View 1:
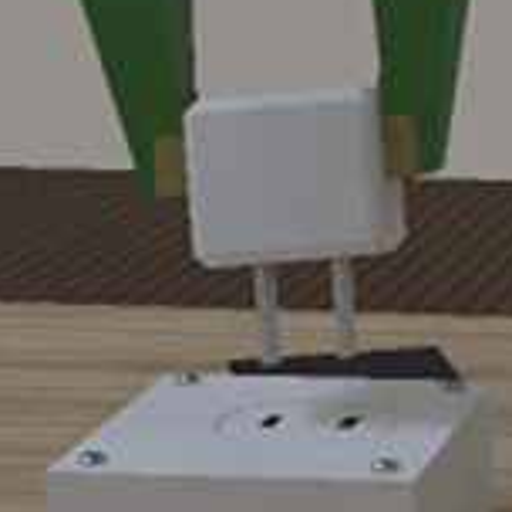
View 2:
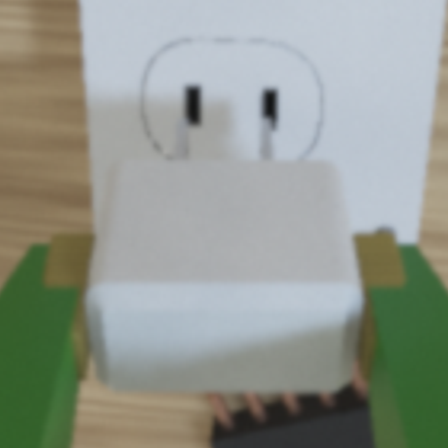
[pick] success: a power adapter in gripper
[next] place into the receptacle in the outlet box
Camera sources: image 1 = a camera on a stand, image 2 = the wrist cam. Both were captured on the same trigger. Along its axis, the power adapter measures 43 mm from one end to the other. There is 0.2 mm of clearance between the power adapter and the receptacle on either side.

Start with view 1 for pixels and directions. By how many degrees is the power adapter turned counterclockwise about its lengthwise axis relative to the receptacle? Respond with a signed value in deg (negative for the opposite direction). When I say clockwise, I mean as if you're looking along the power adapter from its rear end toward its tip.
0

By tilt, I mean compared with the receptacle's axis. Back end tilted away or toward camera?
away

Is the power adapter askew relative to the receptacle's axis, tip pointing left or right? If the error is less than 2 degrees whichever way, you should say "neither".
right

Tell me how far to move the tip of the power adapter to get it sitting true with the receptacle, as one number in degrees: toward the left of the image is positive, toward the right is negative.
3°
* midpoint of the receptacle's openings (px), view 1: (310, 421)
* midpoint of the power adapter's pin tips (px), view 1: (309, 360)
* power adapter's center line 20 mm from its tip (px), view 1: (300, 236)
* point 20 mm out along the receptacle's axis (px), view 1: (308, 300)
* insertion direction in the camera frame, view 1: [-0.01, 0.99, 0.13]
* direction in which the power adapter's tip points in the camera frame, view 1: [0.09, 1.00, -0.05]
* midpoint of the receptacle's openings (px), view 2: (231, 107)
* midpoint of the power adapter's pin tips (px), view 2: (224, 133)
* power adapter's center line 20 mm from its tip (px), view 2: (224, 219)
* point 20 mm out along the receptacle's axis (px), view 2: (217, 164)
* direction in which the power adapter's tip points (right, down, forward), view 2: [0.00, -0.58, 0.81]
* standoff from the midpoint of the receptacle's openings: 1.01 cm
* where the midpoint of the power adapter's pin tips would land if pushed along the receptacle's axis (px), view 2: (230, 106)
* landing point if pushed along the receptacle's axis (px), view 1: (310, 421)

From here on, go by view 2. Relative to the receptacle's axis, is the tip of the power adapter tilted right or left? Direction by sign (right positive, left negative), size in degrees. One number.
-8

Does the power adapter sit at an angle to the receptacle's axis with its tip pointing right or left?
left
